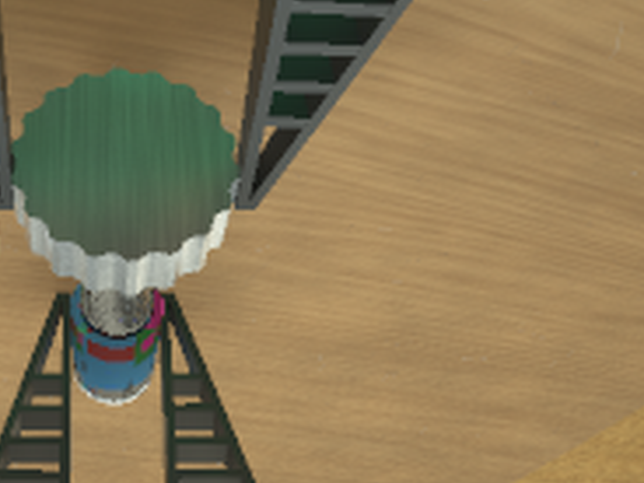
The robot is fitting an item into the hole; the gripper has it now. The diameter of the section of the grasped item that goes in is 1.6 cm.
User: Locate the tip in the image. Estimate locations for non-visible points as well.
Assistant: (117, 302)
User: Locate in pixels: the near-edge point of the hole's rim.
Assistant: (115, 339)
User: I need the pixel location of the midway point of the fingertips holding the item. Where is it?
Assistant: (124, 197)
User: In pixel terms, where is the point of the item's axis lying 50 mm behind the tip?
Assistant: (124, 180)
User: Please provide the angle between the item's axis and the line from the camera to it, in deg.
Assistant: 25 degrees
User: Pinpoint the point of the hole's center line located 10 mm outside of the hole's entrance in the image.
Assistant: (117, 284)
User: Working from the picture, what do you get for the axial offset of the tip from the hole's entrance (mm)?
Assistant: 8 mm
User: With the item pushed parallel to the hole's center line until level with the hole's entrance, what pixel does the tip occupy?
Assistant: (116, 318)
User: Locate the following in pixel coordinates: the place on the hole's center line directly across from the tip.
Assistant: (117, 289)
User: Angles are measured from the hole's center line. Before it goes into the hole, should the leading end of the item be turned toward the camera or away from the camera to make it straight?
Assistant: toward
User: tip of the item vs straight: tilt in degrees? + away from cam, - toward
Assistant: +2°
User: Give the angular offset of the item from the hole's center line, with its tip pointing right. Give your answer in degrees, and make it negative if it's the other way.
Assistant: 0
